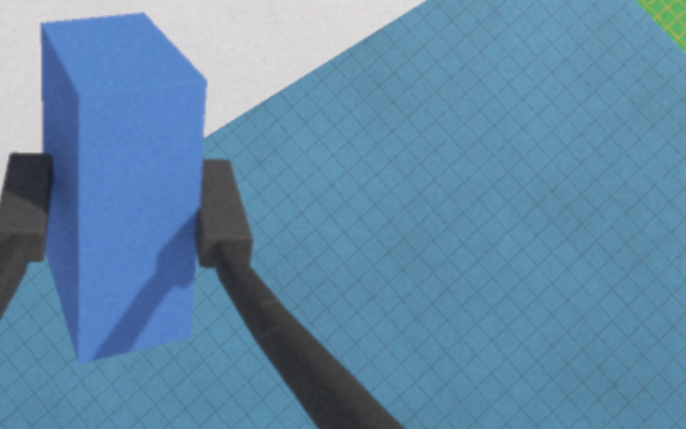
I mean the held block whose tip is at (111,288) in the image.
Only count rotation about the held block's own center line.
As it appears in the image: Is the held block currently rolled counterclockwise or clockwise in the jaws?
counterclockwise
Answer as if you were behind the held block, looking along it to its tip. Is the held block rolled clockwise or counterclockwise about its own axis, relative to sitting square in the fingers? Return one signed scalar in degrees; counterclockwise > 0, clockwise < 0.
16
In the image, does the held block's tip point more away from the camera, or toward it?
away
